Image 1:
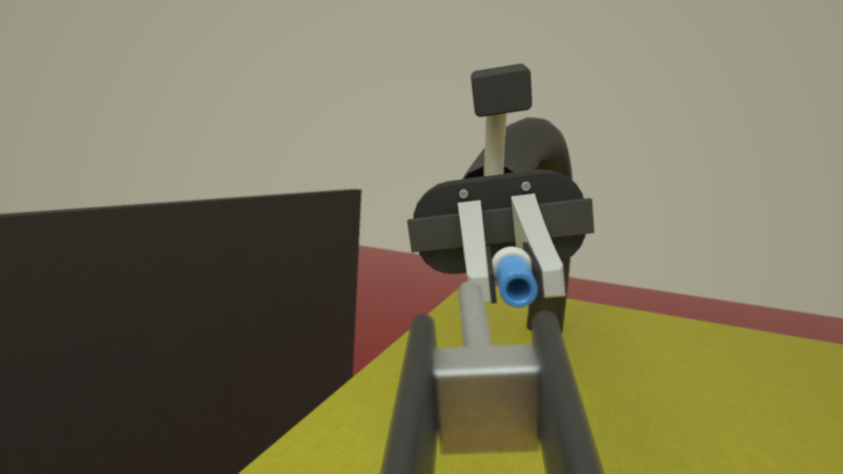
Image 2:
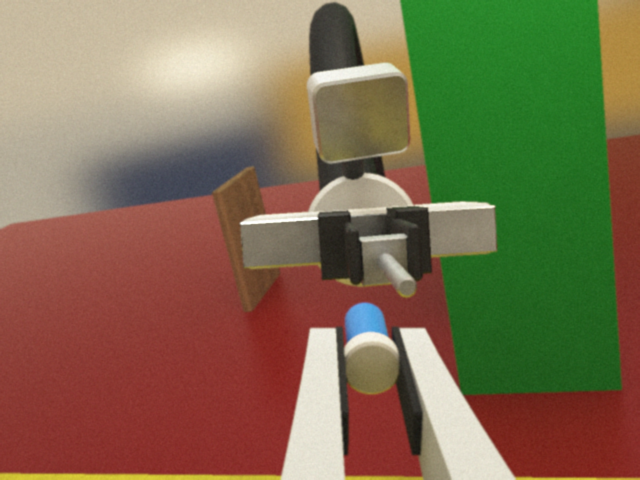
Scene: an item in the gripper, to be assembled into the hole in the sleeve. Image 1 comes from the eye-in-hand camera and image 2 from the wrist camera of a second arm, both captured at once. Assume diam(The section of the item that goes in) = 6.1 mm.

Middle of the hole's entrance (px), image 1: (518, 290)
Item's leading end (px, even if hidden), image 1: (469, 290)
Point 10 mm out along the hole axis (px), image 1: (522, 301)
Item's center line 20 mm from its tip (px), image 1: (475, 329)
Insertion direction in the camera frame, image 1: [0.12, -0.19, 0.97]
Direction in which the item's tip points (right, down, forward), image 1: [0.04, -0.32, 0.95]
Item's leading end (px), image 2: (407, 287)
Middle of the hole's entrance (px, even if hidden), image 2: (364, 320)
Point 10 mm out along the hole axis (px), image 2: (362, 306)
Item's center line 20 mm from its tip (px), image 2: (395, 273)
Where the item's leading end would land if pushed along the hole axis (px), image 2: (413, 303)
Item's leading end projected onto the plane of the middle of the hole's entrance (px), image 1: (470, 277)
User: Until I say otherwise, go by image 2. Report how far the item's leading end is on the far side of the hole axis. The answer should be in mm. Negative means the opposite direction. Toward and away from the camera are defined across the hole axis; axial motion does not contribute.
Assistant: -1
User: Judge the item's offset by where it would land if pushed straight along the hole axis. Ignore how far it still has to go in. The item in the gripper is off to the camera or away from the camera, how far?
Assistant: To the camera, 1 mm.
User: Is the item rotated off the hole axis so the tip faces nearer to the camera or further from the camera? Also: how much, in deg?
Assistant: 6.6° nearer
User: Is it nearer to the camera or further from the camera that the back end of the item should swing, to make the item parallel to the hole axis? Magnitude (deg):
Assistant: 6.6° nearer
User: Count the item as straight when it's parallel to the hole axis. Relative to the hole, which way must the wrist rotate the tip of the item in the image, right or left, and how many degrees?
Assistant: Left, 5.4 degrees
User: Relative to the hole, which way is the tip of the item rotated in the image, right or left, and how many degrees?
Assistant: Right, 5.4 degrees
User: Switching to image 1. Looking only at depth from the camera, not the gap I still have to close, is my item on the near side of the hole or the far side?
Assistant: It's on the near side.
